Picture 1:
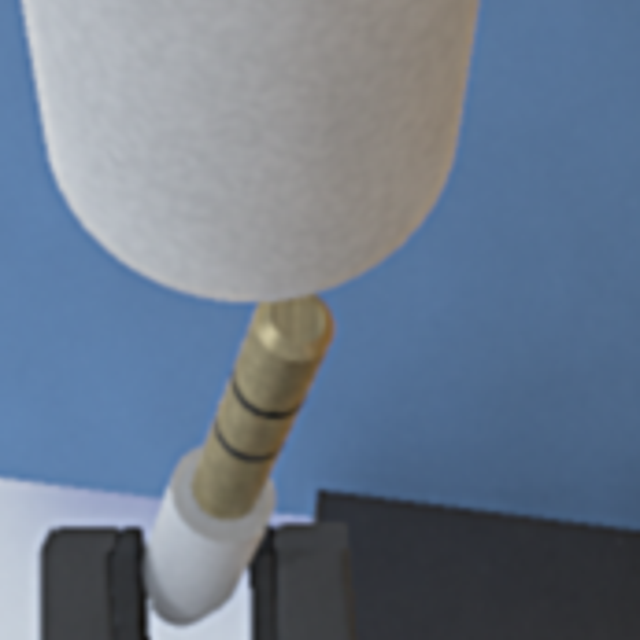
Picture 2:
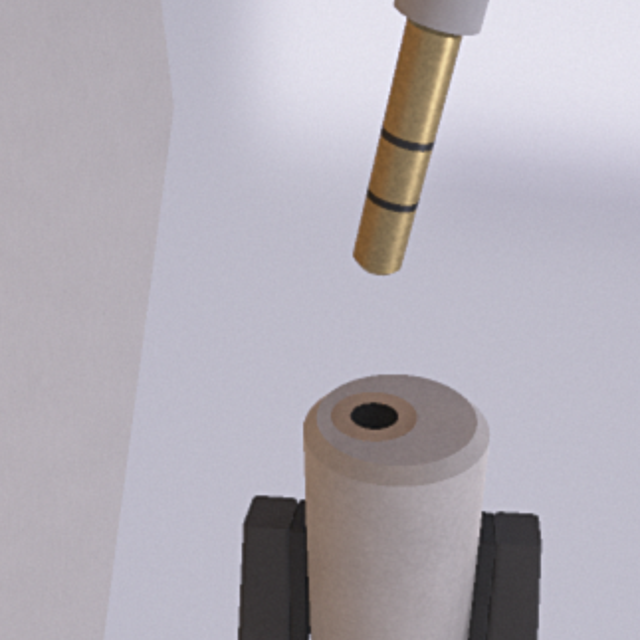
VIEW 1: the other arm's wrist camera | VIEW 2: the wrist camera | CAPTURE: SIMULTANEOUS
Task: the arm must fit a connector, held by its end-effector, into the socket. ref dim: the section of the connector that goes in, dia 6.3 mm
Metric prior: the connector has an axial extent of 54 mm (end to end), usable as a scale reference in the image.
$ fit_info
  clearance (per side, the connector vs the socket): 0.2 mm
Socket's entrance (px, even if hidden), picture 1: (301, 134)
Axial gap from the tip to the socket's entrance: 22.3 mm
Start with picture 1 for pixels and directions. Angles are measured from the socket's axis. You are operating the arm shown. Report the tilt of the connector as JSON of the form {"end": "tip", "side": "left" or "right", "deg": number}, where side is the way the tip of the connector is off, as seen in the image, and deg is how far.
{"end": "tip", "side": "right", "deg": 12.0}
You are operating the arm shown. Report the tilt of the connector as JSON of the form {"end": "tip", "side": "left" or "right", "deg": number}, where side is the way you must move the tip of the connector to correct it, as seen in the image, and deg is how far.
{"end": "tip", "side": "left", "deg": 12.0}
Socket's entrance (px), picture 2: (374, 416)
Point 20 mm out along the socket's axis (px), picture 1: (295, 306)
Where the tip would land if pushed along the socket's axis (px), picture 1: (304, 126)
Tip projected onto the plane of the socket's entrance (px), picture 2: (373, 413)
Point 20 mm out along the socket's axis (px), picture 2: (376, 285)
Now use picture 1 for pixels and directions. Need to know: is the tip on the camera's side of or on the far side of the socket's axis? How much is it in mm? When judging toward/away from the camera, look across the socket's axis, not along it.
0.6 mm to the far side
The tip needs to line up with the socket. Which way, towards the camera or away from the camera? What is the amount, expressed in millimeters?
0.6 mm towards
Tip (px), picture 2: (375, 266)
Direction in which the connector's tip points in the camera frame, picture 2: [-0.27, 0.72, 0.64]
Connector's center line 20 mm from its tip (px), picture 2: (414, 109)
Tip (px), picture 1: (297, 316)
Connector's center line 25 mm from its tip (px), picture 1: (234, 467)
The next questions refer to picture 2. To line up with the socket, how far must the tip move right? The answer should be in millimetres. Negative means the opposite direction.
0.1
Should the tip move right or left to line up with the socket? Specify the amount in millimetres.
0.1 mm right
